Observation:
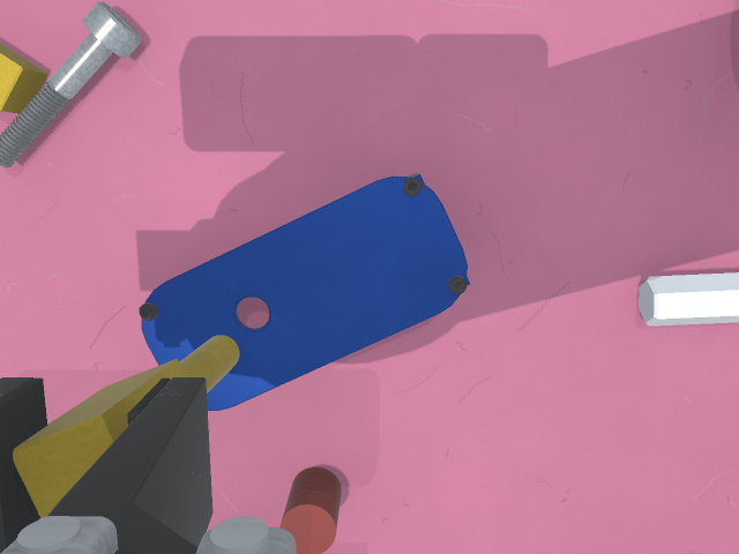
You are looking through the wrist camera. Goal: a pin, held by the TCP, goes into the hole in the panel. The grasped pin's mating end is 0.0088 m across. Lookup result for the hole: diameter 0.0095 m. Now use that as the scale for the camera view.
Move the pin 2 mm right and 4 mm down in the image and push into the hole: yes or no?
No. That move goes the wrong way. Swing the pin's rear end 2° right, pivoting on its leading end. Shift the pin 2 mm right and 4 mm up in the image. Then guide it straight in.
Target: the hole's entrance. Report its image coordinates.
(251, 314)
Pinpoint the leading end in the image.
(222, 351)
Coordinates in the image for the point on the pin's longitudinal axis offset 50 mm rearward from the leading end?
(136, 427)
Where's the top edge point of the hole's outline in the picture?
(251, 297)
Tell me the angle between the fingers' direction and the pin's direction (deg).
4°
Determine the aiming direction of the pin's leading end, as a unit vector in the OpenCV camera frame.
[0.07, -0.14, 0.99]
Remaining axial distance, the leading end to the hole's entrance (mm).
24 mm
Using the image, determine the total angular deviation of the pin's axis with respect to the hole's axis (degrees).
3°
